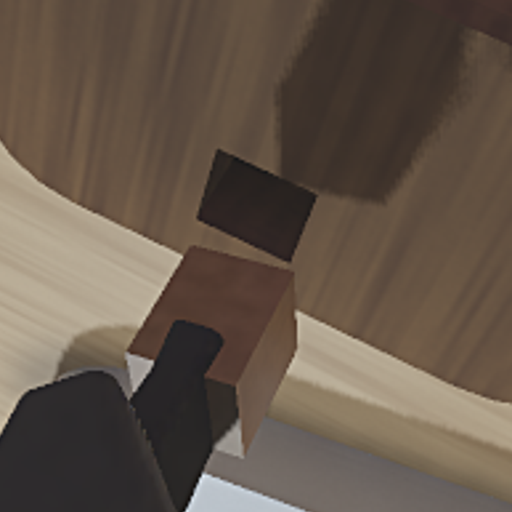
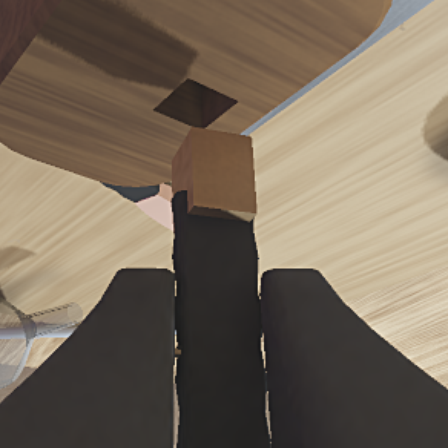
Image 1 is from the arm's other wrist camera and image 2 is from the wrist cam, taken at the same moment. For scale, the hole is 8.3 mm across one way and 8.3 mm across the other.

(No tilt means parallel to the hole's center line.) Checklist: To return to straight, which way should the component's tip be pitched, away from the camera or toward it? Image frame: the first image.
The tip should be pitched 2° away from the camera.

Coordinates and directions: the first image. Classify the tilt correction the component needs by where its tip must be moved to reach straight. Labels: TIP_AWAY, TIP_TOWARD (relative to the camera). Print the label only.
TIP_AWAY

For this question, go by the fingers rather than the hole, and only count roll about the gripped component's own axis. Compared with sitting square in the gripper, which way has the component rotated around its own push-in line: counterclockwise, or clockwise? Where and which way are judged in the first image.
It has rotated clockwise, by 18 degrees.

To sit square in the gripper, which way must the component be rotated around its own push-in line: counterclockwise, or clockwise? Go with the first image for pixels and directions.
It must be rotated counterclockwise, by 18 degrees.

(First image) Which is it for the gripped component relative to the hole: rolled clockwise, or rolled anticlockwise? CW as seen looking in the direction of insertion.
Anticlockwise

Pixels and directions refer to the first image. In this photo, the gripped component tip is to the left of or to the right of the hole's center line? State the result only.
Right
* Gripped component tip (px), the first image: (246, 294)
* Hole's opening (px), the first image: (254, 207)
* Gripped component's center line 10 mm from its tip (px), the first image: (189, 398)
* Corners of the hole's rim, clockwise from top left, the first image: (217, 147), (318, 194), (289, 263), (195, 219)
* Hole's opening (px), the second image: (195, 105)
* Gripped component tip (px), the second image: (210, 147)
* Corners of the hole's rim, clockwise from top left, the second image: (152, 110), (187, 77), (239, 101), (201, 130)
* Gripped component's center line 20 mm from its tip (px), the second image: (217, 295)
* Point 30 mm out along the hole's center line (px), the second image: (196, 318)
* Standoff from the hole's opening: 7.7 mm
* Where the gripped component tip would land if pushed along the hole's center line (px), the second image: (209, 97)
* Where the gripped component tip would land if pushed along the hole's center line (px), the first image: (284, 225)
